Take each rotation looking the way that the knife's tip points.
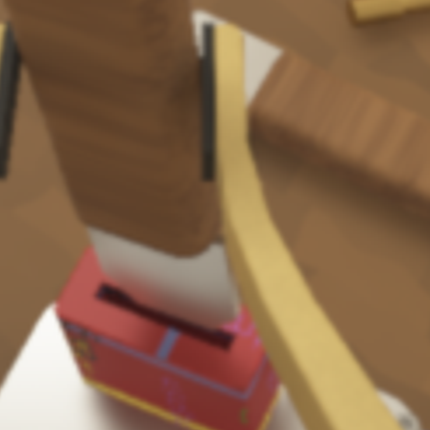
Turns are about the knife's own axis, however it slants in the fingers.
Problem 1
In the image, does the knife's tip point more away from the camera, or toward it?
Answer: away

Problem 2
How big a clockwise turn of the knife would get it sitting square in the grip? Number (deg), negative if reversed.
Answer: -24
